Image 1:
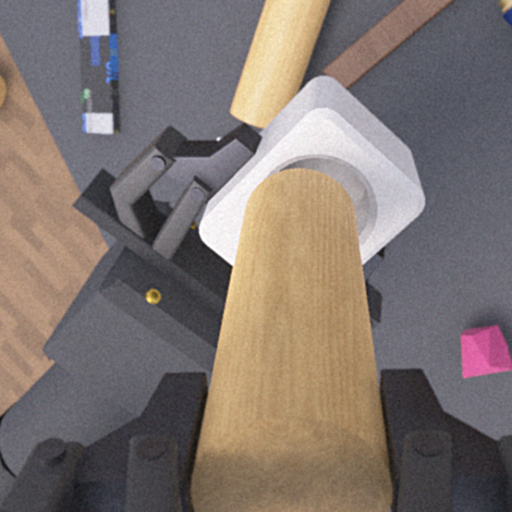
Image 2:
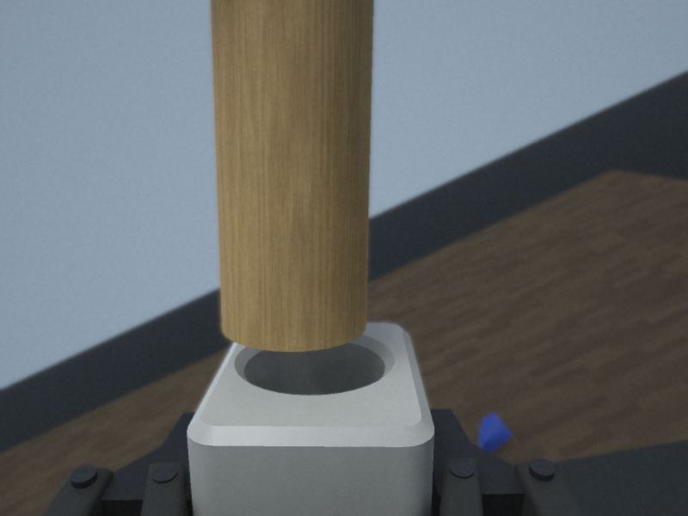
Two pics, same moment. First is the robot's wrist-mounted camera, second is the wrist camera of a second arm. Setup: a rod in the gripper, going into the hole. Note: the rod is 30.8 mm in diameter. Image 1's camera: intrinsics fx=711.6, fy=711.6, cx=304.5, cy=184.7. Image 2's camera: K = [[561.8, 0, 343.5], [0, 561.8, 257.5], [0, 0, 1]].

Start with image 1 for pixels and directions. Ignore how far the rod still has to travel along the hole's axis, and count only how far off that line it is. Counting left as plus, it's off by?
4.4 mm
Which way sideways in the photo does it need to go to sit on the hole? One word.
right
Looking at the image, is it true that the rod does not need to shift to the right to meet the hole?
No
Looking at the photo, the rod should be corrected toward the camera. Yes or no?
No
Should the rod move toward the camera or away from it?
away
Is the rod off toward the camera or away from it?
toward
